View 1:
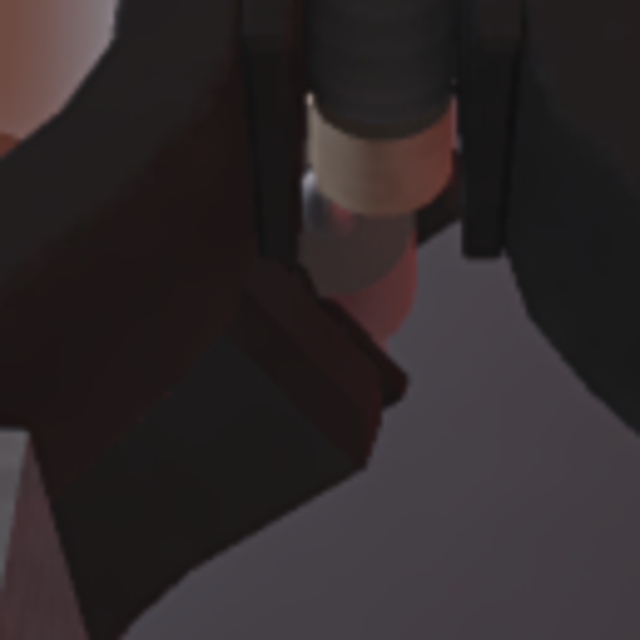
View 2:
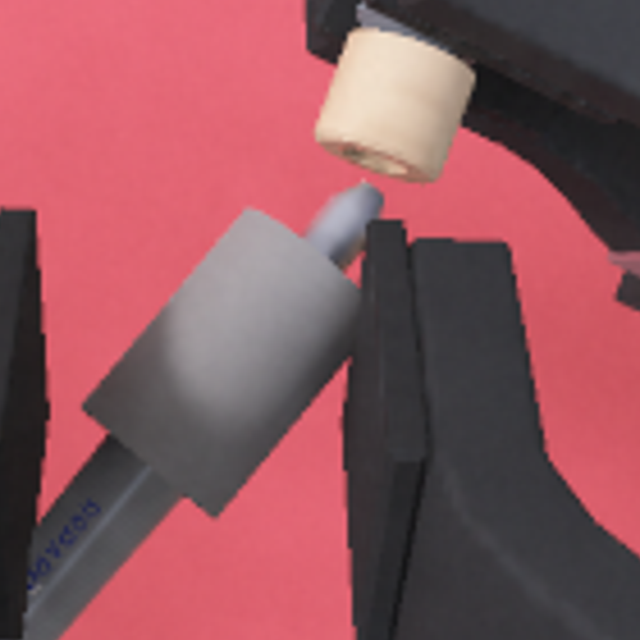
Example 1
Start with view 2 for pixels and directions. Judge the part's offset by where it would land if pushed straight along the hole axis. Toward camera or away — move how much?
3 mm away from the camera.

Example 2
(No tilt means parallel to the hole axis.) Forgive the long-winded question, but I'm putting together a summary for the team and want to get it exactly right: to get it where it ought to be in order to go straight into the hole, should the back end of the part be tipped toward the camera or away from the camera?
Away

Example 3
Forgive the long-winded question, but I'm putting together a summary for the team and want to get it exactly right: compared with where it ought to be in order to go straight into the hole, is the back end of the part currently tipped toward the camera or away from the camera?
Toward

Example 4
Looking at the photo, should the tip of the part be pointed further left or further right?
It should be pointed further left.

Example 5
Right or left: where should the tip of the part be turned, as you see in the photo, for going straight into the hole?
left

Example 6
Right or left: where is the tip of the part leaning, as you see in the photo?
right

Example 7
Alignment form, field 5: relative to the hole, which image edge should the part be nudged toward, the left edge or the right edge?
Left edge
